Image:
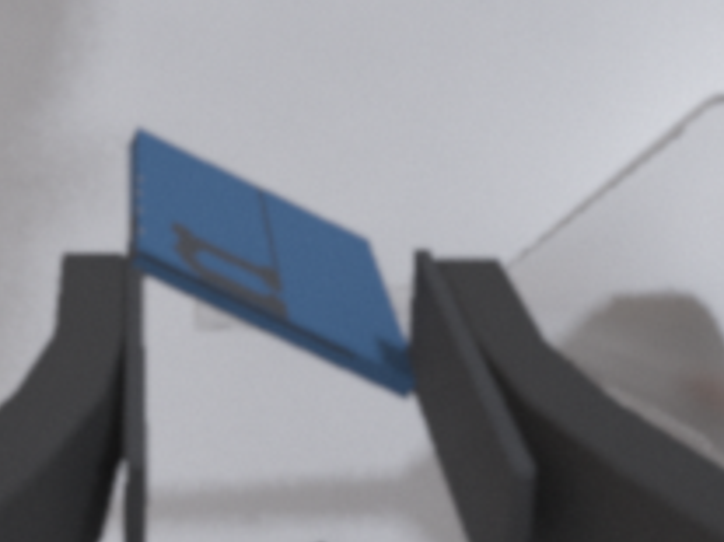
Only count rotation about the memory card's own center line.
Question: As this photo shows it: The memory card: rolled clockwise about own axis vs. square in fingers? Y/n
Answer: yes
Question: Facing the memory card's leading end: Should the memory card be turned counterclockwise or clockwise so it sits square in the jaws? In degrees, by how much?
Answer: clockwise, 26.1°
